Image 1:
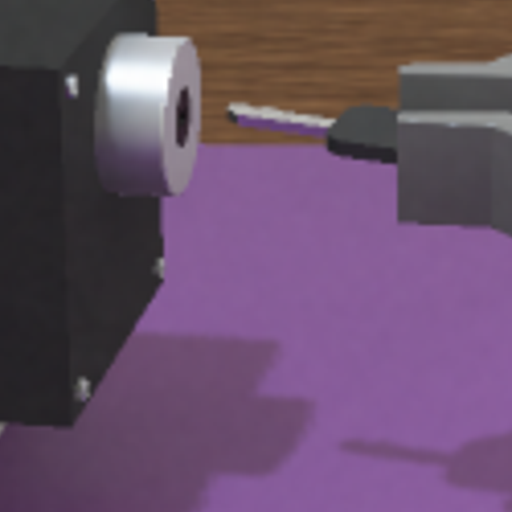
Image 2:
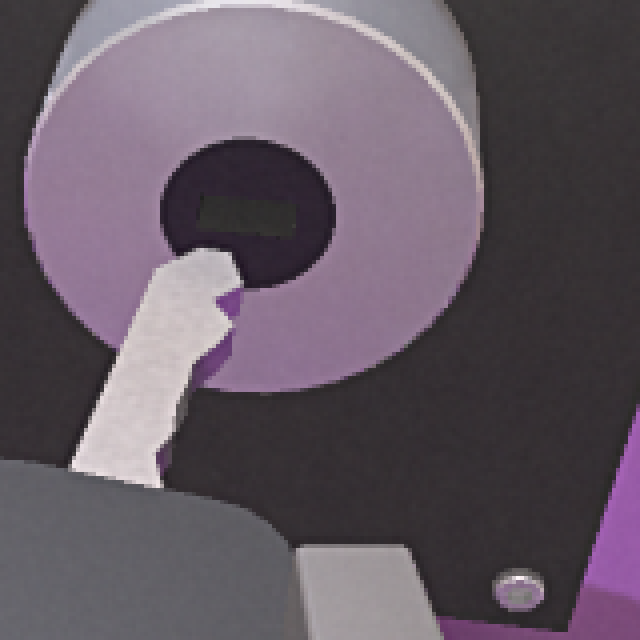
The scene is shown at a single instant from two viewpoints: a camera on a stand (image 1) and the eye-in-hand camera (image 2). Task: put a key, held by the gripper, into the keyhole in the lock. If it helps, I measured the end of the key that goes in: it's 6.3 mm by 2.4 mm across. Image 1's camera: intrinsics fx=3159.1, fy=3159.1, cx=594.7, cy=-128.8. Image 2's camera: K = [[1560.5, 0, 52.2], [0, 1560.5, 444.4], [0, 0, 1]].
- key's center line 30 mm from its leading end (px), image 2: [83, 602]
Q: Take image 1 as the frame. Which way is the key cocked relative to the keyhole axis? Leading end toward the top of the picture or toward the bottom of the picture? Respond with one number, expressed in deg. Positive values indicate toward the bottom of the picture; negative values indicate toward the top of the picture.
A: -5
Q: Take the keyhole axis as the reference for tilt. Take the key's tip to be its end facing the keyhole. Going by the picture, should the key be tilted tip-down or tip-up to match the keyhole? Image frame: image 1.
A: tip-down
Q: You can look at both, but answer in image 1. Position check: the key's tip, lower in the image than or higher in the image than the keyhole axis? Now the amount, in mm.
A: higher, 1.5 mm
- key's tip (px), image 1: [228, 112]
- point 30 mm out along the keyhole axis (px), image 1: [329, 125]
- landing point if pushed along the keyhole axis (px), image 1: [180, 109]
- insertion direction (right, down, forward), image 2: [0.17, -0.64, 0.75]
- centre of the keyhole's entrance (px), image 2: [247, 216]
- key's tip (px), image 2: [213, 265]
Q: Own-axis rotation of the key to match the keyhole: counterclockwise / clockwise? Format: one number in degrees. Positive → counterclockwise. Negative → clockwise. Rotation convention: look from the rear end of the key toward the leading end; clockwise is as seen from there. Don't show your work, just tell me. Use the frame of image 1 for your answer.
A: 0
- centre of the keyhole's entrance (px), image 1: [182, 117]
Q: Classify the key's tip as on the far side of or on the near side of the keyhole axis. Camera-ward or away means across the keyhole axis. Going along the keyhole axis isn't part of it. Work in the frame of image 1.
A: near side
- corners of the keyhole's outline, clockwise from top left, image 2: [199, 194], [297, 203], [293, 238], [197, 229]
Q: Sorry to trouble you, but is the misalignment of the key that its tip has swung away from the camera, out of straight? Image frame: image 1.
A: Yes
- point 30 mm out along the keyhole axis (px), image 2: [204, 504]
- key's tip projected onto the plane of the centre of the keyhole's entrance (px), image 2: [227, 186]
